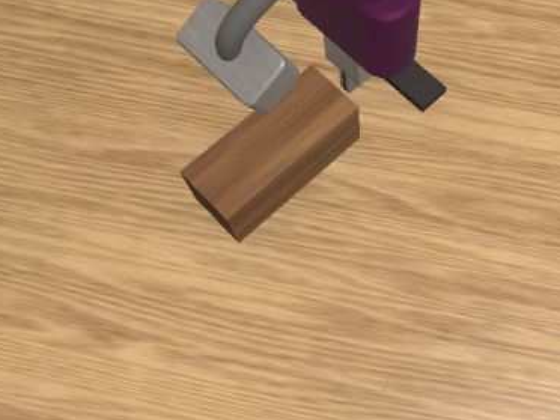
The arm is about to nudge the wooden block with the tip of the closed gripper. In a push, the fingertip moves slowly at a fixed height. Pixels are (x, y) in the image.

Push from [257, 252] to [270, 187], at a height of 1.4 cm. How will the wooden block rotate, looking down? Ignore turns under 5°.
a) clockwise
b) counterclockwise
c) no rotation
a
